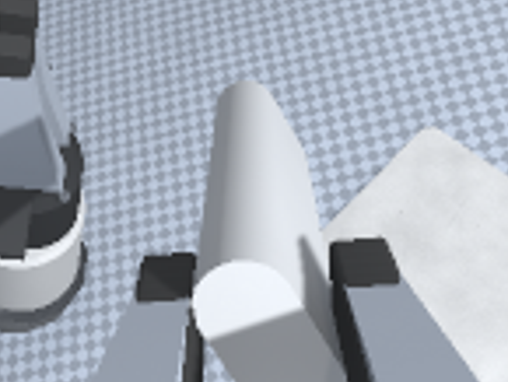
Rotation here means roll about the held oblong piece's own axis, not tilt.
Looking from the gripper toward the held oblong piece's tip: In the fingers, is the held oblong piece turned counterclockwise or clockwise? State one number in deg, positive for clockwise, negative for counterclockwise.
-25
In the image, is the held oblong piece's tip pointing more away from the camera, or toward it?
away
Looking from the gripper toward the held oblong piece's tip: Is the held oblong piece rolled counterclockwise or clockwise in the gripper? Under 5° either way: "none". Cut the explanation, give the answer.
counterclockwise
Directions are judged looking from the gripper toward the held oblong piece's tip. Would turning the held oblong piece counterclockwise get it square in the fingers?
no
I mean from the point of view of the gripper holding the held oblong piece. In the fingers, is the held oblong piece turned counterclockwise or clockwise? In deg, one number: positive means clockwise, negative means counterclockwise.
-25
